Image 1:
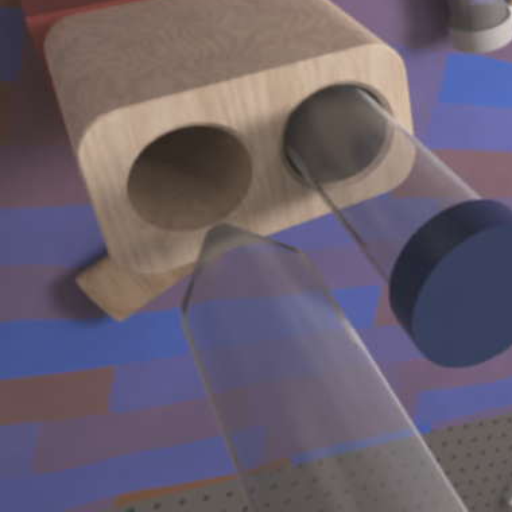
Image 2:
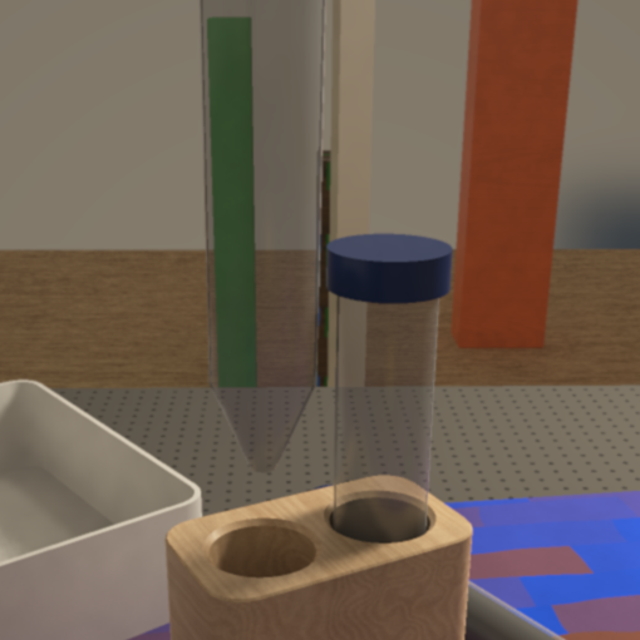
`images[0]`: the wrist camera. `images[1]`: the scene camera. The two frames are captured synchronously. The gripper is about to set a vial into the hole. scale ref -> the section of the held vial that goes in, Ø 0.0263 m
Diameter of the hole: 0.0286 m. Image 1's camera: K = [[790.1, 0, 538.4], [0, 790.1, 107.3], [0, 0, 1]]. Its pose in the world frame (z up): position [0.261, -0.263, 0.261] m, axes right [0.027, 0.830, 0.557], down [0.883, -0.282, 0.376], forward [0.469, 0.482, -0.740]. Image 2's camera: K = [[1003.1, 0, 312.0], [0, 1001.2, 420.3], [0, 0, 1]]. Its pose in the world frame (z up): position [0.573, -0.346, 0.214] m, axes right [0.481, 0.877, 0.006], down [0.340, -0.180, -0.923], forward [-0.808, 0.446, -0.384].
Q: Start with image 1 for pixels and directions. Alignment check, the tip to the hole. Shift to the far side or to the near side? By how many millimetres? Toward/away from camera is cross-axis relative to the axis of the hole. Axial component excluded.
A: 1 mm to the near side

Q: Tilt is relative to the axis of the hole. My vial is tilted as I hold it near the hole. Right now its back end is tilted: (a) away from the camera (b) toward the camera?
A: a

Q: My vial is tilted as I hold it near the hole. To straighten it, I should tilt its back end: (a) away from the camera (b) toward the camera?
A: b
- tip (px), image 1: [220, 236]
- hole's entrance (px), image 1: [194, 182]
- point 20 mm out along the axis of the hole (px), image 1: [215, 222]
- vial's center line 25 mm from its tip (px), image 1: [253, 303]
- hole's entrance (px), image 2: [262, 546]
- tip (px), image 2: [263, 466]
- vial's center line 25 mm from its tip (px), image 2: [263, 375]
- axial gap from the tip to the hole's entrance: 24 mm
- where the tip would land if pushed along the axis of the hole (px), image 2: [264, 548]
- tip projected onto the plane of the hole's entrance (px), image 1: [194, 186]
